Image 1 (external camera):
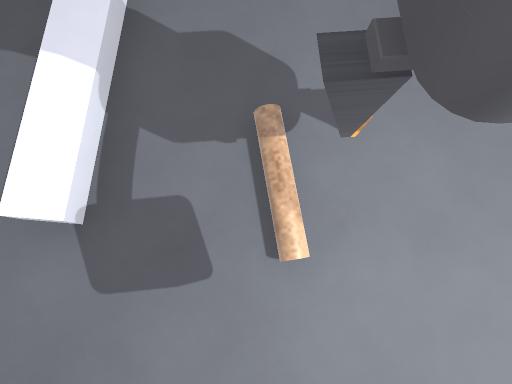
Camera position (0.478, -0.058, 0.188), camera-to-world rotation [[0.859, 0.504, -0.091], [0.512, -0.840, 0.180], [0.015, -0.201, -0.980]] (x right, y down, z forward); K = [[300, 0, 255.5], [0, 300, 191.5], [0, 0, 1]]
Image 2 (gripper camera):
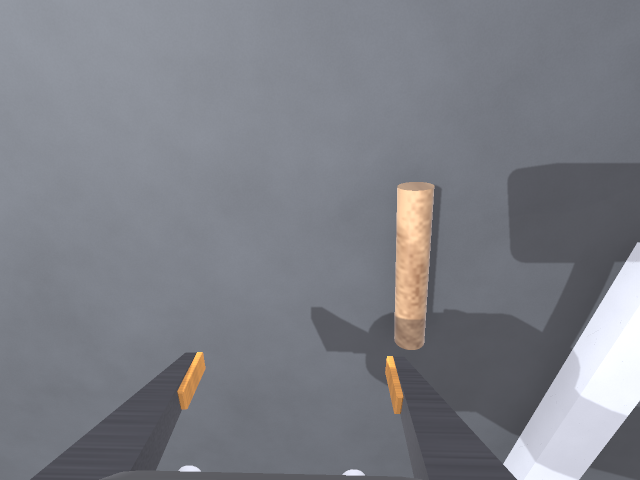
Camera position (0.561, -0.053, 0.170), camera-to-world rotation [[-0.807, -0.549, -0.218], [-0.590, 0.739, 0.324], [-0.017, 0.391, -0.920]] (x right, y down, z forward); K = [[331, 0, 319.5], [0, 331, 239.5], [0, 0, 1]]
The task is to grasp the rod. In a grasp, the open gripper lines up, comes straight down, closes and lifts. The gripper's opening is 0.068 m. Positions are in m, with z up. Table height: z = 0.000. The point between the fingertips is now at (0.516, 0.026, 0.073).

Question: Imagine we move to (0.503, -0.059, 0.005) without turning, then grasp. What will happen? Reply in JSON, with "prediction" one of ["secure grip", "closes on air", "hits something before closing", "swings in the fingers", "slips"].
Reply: {"prediction": "closes on air"}
